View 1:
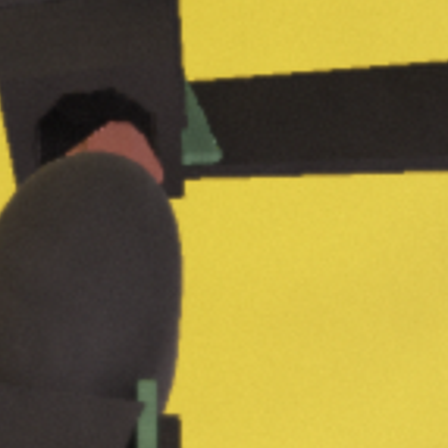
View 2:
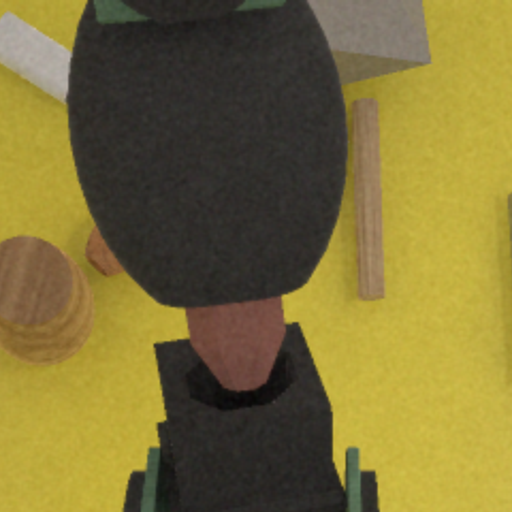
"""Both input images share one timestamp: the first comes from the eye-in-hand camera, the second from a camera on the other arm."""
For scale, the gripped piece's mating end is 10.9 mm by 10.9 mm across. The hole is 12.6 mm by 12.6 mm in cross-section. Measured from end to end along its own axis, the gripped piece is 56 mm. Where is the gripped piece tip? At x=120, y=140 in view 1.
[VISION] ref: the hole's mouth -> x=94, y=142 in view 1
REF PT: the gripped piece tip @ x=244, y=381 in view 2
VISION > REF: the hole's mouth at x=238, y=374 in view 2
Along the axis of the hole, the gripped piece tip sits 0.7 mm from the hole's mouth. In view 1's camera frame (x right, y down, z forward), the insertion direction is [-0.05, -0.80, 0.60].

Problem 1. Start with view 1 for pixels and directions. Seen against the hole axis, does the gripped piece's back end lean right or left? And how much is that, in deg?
left, 12.6 degrees
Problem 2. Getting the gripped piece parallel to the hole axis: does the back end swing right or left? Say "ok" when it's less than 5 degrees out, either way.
right
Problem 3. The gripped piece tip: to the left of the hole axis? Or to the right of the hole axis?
right
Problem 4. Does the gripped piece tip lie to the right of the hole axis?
yes
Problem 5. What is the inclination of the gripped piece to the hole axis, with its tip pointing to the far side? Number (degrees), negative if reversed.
-1.3
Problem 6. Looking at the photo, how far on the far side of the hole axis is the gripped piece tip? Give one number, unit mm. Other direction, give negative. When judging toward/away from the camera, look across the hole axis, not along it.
0
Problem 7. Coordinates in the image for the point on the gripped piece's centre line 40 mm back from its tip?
x=54, y=427
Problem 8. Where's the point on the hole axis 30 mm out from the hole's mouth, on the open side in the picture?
x=111, y=341
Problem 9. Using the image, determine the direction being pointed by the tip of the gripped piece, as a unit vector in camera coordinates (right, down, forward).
[0.17, -0.82, 0.55]
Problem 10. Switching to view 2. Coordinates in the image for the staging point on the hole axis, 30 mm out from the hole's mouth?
x=213, y=128
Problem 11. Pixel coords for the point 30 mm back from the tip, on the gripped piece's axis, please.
x=206, y=114
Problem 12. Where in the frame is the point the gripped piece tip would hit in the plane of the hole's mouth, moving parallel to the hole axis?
x=245, y=386
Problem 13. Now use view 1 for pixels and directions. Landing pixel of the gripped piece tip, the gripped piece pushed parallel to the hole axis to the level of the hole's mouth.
x=119, y=136
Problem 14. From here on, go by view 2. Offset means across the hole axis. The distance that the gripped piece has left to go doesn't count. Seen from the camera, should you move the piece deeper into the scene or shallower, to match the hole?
Deeper
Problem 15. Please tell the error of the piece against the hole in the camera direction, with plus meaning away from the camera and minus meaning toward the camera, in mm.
-3 mm
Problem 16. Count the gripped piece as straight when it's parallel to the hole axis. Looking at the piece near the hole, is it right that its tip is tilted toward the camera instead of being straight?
Yes
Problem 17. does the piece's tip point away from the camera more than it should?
no
